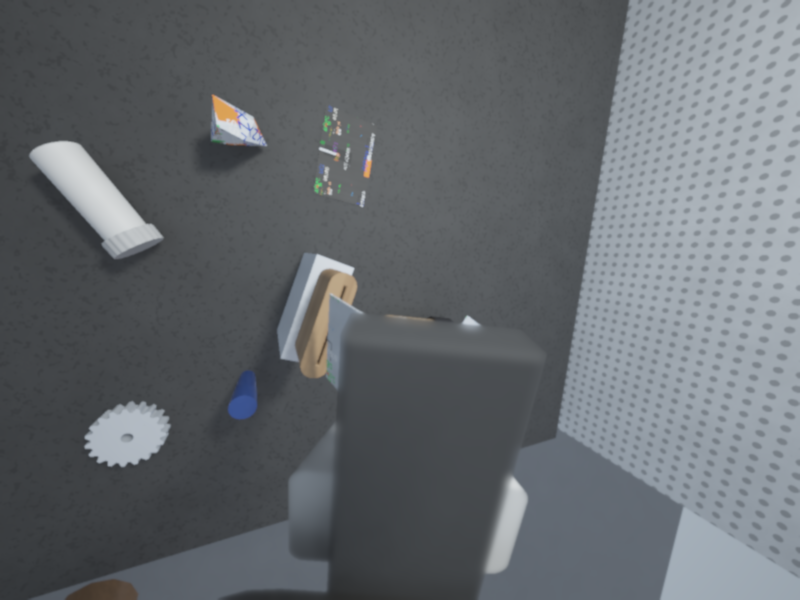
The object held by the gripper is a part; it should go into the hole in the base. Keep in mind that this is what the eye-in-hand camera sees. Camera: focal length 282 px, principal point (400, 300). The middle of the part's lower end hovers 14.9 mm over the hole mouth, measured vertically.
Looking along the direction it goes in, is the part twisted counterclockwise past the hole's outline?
Yes.
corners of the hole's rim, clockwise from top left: (343, 287), (346, 287), (319, 364), (316, 363)

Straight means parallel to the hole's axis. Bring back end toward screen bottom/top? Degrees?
Toward screen top, 8°

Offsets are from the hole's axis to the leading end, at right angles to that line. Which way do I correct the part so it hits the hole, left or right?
right

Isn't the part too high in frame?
No

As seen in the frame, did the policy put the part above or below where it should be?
Below
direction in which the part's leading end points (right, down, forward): [-0.61, -0.28, 0.74]
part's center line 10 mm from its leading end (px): (335, 343)

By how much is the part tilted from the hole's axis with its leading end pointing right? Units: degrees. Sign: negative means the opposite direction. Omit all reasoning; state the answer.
-13

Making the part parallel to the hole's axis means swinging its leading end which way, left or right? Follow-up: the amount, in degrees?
right, 13°
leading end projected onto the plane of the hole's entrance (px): (323, 330)
